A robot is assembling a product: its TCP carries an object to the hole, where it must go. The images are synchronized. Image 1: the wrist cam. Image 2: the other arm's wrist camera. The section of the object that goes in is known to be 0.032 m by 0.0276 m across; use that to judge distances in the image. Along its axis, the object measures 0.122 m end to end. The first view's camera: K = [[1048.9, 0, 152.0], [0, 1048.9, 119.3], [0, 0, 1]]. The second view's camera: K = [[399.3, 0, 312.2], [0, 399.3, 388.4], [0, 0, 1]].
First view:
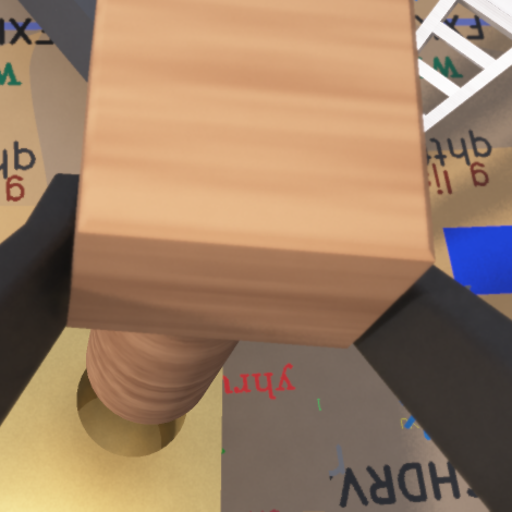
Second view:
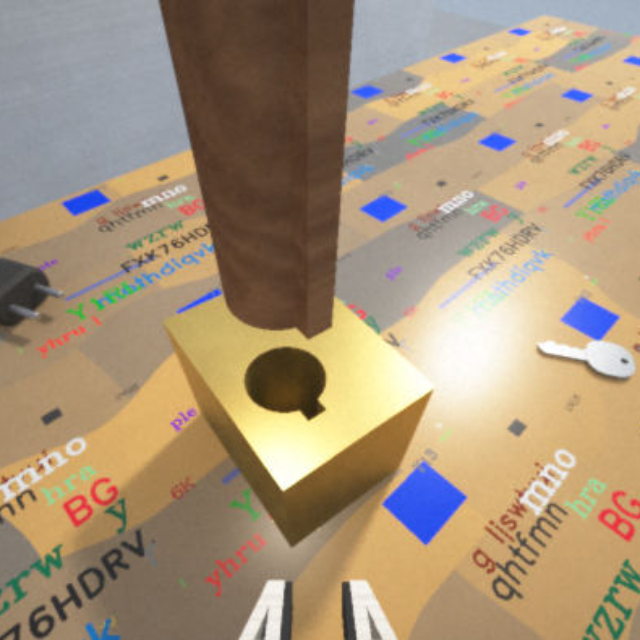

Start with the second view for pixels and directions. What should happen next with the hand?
It's lined up and straight, so slide it straight in.
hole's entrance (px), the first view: (132, 399)
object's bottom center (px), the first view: (149, 359)
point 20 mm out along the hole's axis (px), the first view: (140, 379)
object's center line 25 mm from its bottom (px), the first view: (162, 326)
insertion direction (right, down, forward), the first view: [-0.11, 0.46, 0.88]
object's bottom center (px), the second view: (278, 291)
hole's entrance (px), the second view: (285, 378)
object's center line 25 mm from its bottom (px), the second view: (270, 198)
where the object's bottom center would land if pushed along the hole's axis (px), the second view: (285, 378)
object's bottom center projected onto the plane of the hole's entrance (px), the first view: (132, 399)
